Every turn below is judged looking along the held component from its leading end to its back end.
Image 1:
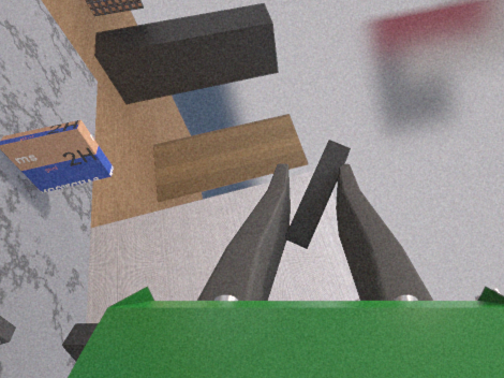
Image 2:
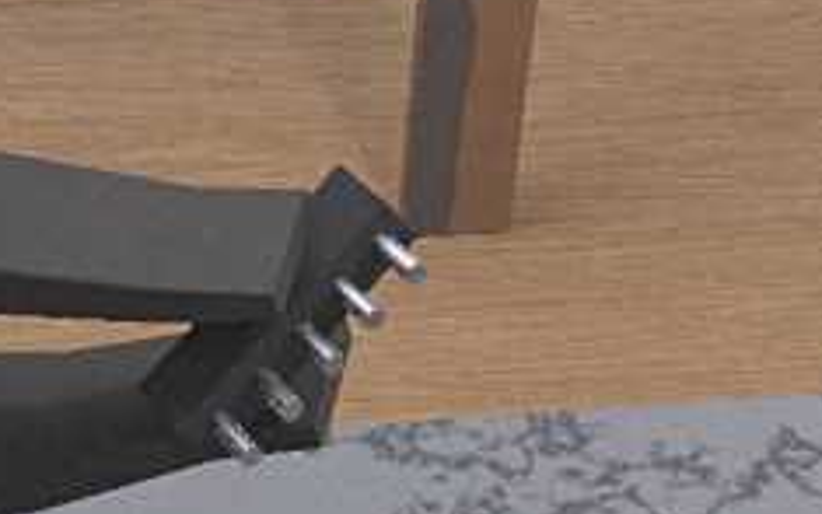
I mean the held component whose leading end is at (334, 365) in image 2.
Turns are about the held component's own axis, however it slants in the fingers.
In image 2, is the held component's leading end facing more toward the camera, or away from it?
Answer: toward

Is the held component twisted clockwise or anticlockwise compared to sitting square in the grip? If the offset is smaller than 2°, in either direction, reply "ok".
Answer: anticlockwise

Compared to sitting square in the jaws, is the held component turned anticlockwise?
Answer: yes
